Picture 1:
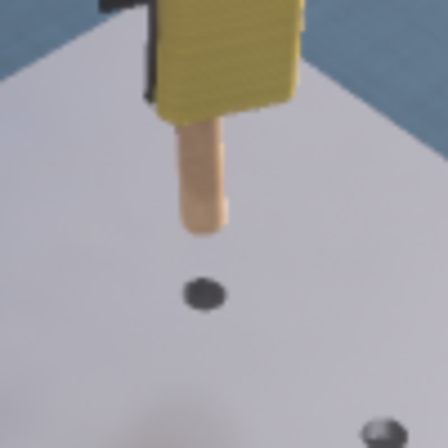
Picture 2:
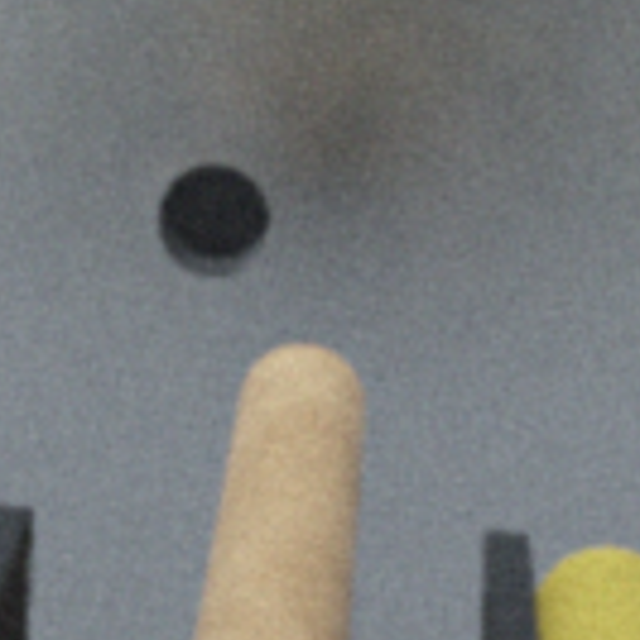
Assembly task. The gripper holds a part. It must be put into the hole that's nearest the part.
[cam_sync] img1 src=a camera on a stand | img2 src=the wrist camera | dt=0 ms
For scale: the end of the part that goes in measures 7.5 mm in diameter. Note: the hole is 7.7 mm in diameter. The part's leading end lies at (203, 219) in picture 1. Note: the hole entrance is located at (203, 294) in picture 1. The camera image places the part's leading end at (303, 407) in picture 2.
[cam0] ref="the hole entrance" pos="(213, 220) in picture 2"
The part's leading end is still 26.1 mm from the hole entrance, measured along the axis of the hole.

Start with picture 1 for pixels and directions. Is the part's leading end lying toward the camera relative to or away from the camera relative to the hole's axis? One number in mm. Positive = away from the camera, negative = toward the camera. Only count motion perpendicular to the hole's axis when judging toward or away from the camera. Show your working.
Picture 1: tip at (203, 219), hole at (203, 294)
Picture 2: tip at (303, 407), hole at (213, 220)
Let g be the gap along the axis, d the offset away from picture 1's camera, and s the offset to the right in picture 1
s ≈ -1.0 mm
In picture 1 it looks 12.1 mm out along the axis: 0.7 g + 0.71 d = 12.1
In picture 2 it looks 8.4 mm across the axis (right is positive): -0.99 d + 0.13 s = 8.4
Solving: g = 26.0 mm, d = -8.6 mm
Answer: -8.6
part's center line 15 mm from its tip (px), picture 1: (200, 153)
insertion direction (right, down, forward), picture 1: [-0.02, 0.79, 0.62]
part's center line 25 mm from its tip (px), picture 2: (277, 607)
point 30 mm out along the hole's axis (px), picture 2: (172, 348)
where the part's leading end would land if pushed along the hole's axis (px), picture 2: (320, 288)
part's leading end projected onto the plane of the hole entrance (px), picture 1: (195, 330)
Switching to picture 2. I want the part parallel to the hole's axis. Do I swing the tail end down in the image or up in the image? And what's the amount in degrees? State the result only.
up, 5°
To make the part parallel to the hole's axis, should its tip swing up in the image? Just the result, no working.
no
